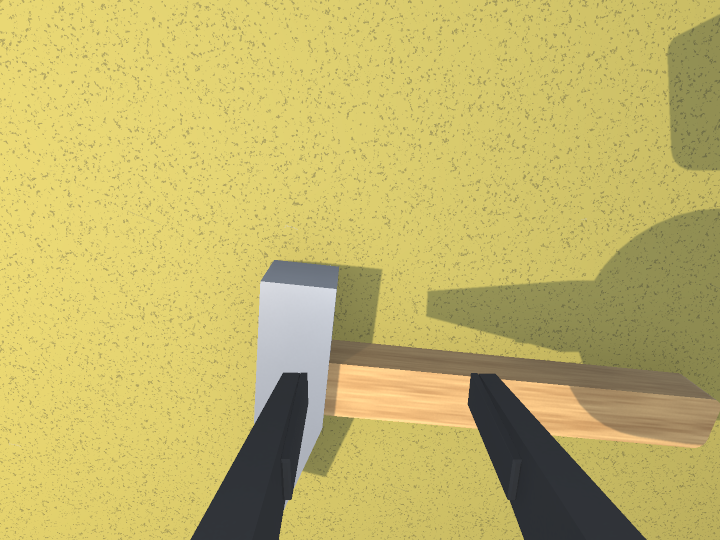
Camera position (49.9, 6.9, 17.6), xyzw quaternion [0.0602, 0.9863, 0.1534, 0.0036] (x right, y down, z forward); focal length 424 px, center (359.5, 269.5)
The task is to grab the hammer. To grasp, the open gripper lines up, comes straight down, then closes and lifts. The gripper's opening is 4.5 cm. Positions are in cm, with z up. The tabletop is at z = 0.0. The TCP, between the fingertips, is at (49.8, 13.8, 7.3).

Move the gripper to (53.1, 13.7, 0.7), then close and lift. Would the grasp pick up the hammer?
Yes.

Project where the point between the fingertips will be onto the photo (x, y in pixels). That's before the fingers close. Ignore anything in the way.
(301, 309)

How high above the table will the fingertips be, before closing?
0.7 cm

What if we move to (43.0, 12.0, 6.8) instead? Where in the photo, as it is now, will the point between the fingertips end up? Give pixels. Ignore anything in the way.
(627, 296)

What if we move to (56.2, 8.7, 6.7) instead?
(127, 236)
